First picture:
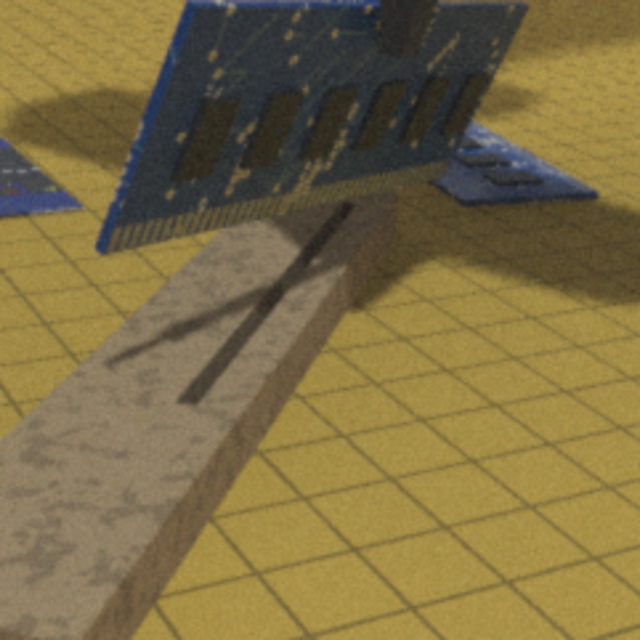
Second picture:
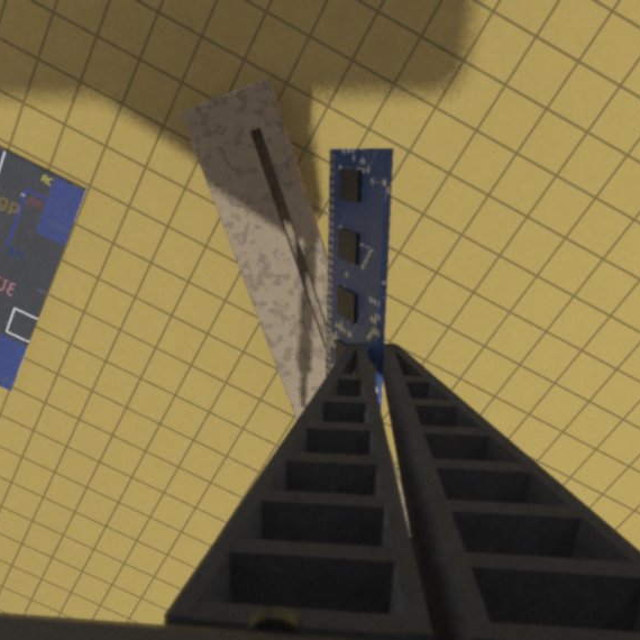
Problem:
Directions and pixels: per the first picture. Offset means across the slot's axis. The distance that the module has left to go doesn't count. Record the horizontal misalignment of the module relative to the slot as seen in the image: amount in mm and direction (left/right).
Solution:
2 mm right

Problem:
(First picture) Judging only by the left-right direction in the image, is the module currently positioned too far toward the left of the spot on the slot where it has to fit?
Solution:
No

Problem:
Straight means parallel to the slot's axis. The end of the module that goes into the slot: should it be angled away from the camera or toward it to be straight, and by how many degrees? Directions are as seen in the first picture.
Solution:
Toward the camera, 6°

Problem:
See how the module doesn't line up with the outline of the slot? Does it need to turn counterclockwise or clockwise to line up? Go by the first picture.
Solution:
counterclockwise

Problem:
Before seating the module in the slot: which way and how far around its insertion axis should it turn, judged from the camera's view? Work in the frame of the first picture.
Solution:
counterclockwise 20°

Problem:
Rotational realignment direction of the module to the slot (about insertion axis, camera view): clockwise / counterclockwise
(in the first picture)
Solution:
counterclockwise

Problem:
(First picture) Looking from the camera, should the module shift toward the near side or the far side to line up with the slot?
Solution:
Far side

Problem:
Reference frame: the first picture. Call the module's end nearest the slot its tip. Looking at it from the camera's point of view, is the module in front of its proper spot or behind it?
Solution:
front

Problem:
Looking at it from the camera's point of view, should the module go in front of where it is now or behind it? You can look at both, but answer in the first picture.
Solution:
behind

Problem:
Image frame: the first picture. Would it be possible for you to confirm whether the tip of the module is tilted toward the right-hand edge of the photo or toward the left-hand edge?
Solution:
It is tilted toward the left-hand edge.

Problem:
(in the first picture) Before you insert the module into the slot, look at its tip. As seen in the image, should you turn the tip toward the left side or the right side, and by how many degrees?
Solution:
The right side, 19 degrees

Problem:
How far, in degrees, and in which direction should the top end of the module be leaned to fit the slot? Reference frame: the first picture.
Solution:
19° to the left
